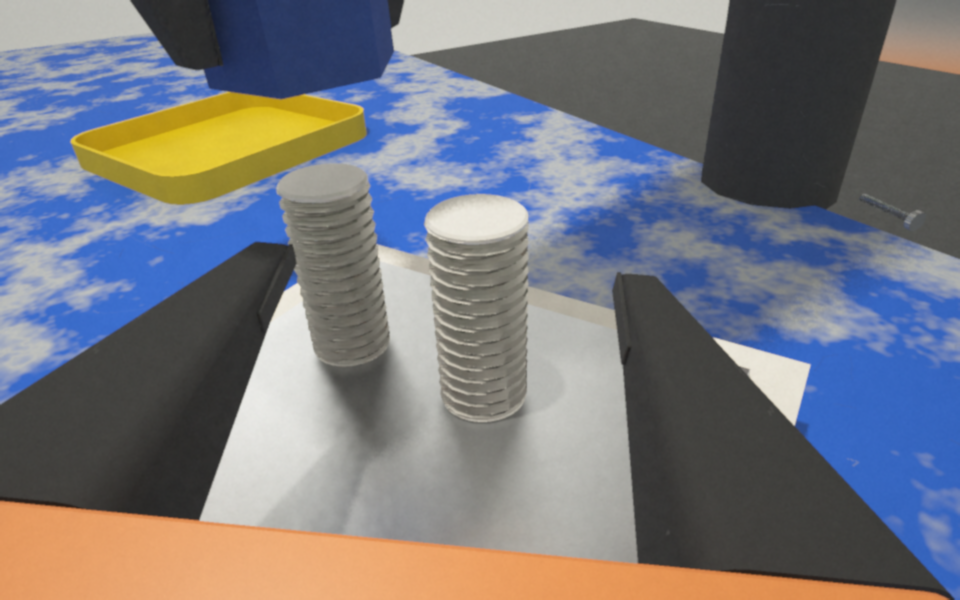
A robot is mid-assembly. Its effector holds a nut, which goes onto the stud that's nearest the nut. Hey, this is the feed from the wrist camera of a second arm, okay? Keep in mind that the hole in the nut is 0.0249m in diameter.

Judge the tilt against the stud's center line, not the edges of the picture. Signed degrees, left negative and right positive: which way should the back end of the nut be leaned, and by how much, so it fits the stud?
+2°

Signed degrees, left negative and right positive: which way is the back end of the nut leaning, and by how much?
-2°

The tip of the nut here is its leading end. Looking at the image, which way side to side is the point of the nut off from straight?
Right

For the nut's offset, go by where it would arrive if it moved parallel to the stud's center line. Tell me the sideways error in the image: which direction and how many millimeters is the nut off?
Right, 1.0 mm

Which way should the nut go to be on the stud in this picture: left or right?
left

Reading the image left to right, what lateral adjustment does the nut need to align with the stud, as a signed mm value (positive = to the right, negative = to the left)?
-1.0 mm
